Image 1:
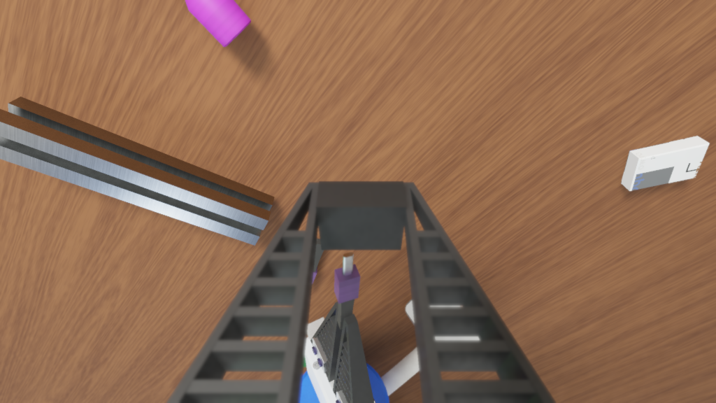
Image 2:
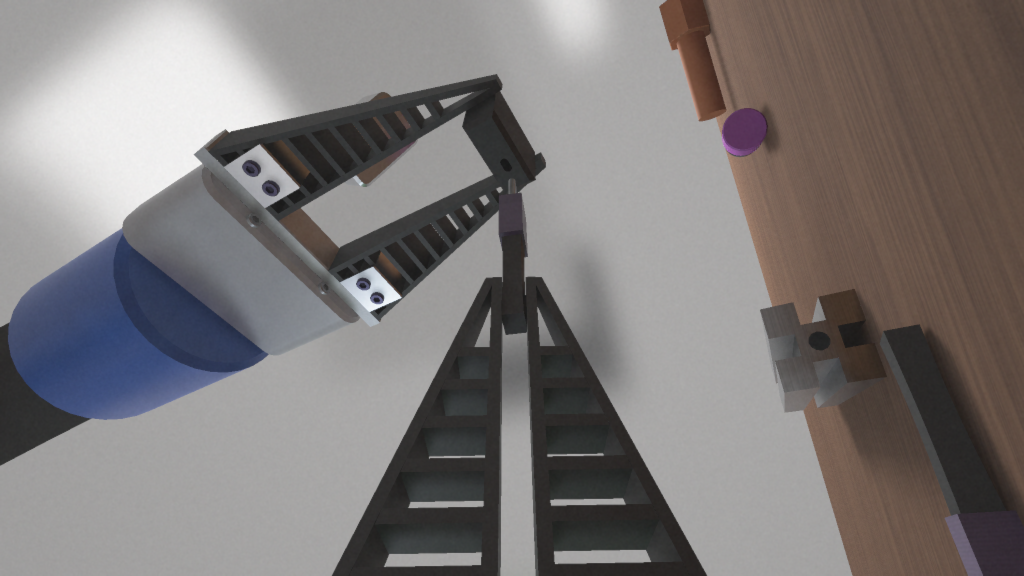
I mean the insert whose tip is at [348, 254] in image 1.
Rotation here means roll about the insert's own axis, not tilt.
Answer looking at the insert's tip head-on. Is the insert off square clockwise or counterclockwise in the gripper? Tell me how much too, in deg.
Clockwise, 8°

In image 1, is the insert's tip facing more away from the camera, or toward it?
Toward

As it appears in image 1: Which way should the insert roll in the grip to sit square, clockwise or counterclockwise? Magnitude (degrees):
Counterclockwise, 8°
